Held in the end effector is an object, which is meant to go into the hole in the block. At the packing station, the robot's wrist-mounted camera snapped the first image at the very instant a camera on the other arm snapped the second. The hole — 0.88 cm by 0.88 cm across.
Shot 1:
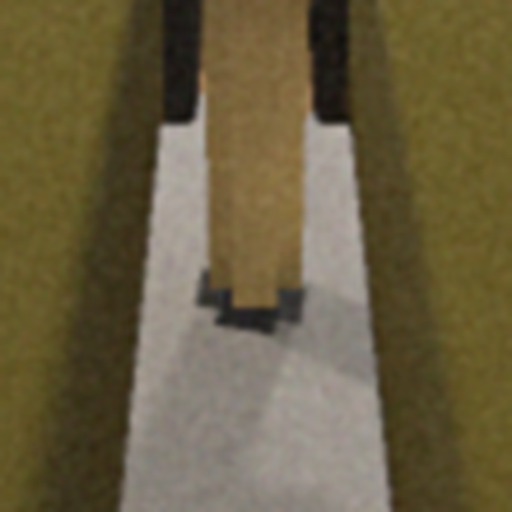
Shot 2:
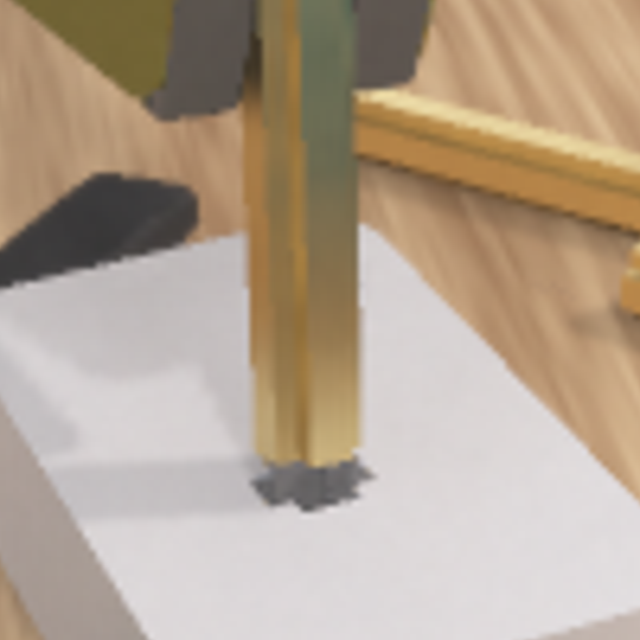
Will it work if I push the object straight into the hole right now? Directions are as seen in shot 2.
Not yet. Swing the object's back end 3 deg left and 11 deg towards the camera, pivoting on its bottom. Roll it 8 deg clockwise, as seen from its back end. Then guide it straight in.

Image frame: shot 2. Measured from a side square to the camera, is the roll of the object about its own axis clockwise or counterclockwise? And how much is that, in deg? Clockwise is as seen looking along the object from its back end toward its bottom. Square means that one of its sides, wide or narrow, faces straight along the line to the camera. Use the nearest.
Can't tell exactly from this view: probably between 14 deg counterclockwise and 44 deg counterclockwise. A closer look or another angle would help.
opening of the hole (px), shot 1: [251, 295]
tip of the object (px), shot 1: [255, 273]
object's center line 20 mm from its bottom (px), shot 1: [255, 100]
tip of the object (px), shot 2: [308, 449]
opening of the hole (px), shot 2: [311, 478]
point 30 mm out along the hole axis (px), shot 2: [282, 120]
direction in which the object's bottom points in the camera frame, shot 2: [0.03, 0.91, 0.42]
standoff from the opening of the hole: 0.26 cm
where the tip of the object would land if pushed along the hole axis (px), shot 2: [311, 478]
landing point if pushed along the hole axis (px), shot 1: [251, 296]

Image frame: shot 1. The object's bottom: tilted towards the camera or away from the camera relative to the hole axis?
away

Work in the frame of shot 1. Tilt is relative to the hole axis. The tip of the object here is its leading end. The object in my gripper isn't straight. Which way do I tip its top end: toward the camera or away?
Away from the camera.

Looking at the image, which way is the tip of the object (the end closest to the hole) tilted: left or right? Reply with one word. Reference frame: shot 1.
right

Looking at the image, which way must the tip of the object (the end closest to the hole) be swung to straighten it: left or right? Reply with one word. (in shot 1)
left
